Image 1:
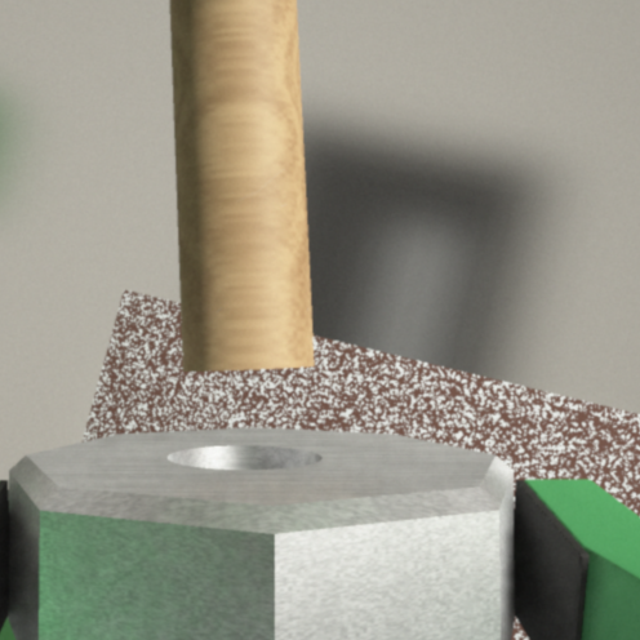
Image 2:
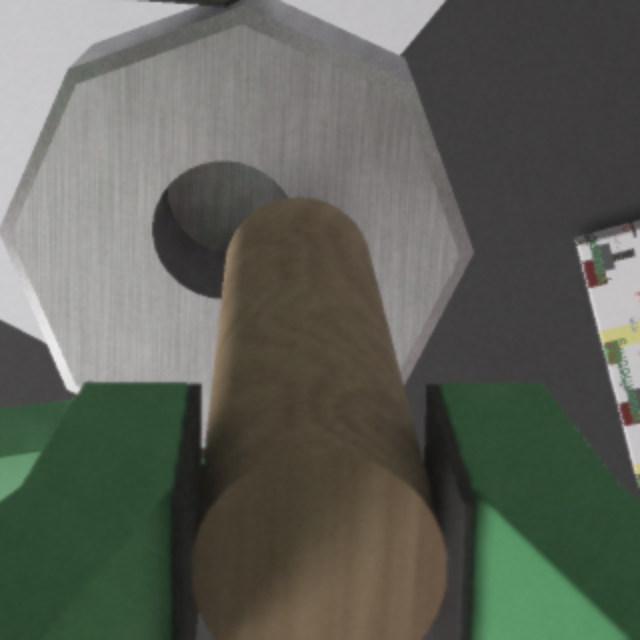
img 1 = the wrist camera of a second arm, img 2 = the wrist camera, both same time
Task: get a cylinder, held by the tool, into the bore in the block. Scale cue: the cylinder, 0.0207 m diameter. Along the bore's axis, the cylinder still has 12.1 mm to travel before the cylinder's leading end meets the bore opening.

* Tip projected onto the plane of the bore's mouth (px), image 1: [248, 445]
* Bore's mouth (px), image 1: [244, 456]
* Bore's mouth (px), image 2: [224, 231]
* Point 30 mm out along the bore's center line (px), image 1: [244, 248]
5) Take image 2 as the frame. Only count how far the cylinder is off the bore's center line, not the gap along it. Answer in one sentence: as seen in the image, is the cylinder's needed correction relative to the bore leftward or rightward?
Its needed correction is leftward.
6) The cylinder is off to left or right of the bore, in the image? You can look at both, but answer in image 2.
Right
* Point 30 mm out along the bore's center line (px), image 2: [208, 307]
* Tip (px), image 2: [298, 267]
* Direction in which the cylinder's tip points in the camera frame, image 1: [0.04, 1.00, -0.07]
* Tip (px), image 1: [248, 368]
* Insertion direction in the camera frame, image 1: [0.00, 1.00, -0.04]
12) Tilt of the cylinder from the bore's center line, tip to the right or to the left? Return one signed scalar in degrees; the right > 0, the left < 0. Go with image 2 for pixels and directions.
-1.6
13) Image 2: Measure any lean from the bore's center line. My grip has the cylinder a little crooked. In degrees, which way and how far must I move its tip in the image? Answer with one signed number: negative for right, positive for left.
-1.6°
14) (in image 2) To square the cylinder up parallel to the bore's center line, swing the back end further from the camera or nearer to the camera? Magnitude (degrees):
2.5° further
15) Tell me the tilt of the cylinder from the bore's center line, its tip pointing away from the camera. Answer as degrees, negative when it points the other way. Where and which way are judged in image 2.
2.5
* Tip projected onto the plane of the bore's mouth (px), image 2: [299, 239]
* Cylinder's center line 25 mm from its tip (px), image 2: [302, 332]
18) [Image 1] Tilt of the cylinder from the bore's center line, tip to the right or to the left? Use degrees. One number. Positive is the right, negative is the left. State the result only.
2.4
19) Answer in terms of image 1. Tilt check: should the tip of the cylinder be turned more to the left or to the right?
left
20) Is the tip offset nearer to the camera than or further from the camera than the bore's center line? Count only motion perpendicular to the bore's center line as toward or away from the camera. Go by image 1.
Further
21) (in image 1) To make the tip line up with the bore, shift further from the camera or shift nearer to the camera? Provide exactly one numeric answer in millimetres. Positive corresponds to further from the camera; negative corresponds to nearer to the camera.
-11.4
